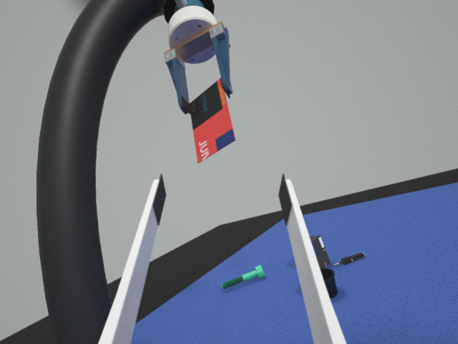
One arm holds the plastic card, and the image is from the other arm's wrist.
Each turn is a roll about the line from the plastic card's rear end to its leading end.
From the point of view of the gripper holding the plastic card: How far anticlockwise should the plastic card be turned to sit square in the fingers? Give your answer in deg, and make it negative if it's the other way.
18

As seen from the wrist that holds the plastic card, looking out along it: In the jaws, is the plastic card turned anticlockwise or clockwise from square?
Clockwise

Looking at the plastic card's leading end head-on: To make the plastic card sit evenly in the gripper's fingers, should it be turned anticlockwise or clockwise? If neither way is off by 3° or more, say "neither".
Clockwise

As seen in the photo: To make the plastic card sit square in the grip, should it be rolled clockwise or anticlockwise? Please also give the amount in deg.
Clockwise, 18°
